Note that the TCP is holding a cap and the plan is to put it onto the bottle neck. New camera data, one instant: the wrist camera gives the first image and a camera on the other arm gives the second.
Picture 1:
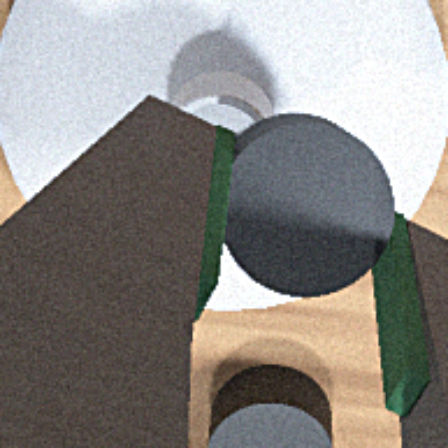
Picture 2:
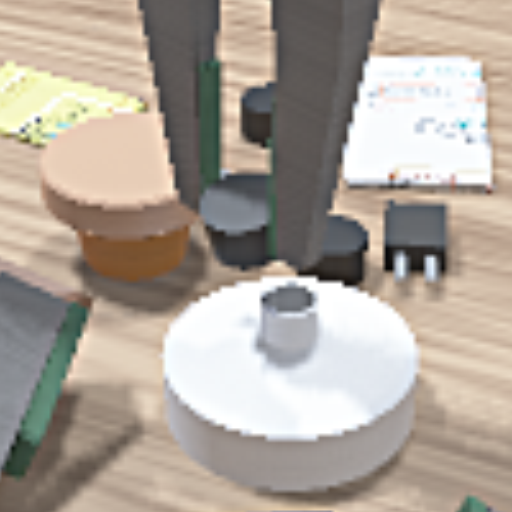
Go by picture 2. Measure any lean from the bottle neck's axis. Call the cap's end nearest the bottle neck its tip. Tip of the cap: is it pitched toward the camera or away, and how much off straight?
Away, 11°
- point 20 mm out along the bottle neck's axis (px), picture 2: (291, 224)
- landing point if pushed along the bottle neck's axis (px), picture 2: (253, 289)
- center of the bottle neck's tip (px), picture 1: (218, 147)
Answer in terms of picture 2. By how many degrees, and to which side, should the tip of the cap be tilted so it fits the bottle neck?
10° to the left
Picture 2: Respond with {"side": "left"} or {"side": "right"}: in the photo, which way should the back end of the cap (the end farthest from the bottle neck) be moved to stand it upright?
{"side": "right"}
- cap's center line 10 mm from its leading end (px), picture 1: (305, 207)
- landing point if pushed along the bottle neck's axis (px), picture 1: (294, 152)
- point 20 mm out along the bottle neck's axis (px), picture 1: (210, 210)
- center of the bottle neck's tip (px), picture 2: (291, 299)
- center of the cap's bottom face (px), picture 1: (294, 194)
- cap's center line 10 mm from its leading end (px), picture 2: (244, 207)
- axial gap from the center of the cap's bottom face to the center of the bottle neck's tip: 13.6 mm
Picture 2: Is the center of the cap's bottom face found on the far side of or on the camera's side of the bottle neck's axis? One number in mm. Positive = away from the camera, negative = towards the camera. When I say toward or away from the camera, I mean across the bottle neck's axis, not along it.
+3.5
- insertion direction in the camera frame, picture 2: [-0.02, 0.76, 0.66]
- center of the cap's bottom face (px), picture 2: (252, 239)
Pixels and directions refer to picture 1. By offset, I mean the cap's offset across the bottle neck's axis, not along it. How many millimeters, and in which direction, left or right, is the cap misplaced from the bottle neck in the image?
9.2 mm, right
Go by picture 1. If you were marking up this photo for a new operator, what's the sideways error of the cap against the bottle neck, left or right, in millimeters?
Right, 9.2 mm
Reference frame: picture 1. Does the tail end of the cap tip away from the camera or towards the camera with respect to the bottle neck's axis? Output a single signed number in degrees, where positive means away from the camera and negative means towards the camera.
-14
